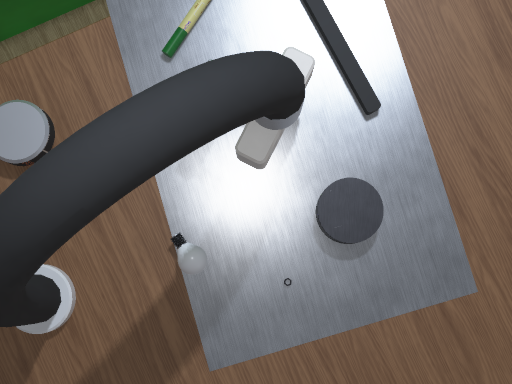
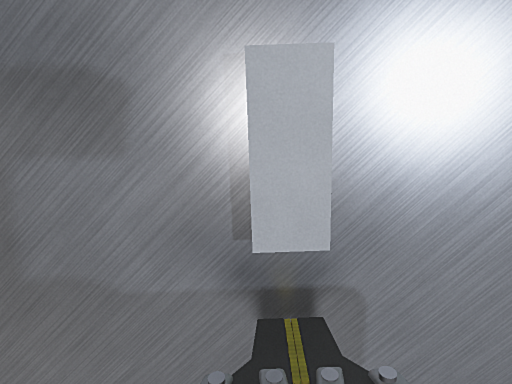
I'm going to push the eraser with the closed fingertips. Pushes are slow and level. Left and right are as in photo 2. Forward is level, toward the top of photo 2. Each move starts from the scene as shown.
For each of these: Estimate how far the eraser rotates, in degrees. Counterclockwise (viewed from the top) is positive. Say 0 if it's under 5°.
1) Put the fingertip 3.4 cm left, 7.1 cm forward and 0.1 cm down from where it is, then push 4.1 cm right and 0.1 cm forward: -51
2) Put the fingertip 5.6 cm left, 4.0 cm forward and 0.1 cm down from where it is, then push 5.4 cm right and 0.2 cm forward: 40
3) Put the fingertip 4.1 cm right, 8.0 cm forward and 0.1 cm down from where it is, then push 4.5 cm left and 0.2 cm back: 43
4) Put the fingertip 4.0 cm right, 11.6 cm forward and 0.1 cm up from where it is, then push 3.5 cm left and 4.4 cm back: 29
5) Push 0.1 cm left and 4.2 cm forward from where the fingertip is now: 0
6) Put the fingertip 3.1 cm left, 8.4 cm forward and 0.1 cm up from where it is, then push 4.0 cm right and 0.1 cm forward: -52
